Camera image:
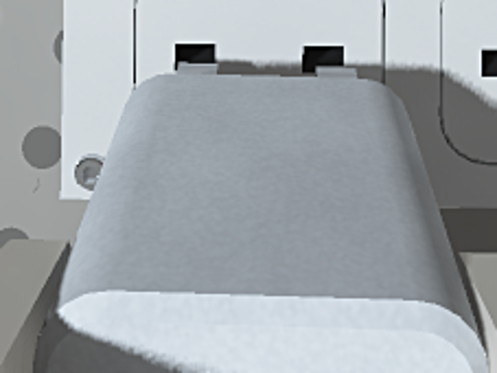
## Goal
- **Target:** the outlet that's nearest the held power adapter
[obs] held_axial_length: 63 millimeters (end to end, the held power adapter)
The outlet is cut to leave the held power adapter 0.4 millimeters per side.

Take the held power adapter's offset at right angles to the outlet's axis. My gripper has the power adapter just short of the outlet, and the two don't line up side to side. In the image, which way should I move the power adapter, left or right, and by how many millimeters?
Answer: Left, 1.4 mm
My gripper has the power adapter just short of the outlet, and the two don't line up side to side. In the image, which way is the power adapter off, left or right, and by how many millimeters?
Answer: Right, 1.4 mm
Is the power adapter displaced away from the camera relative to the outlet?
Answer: No
